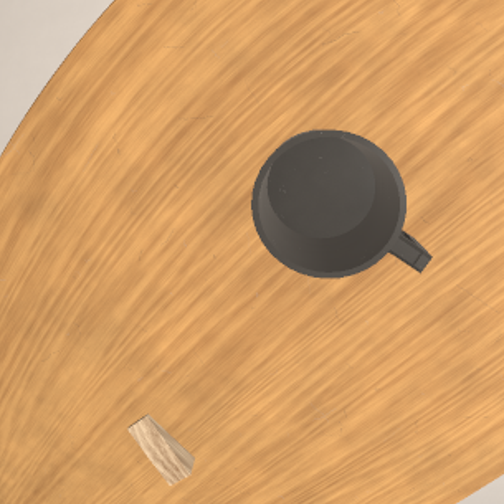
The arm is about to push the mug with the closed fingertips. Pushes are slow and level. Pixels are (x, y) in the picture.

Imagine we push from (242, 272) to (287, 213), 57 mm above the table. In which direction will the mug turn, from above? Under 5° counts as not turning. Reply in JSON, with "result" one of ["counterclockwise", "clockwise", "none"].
{"result": "clockwise"}
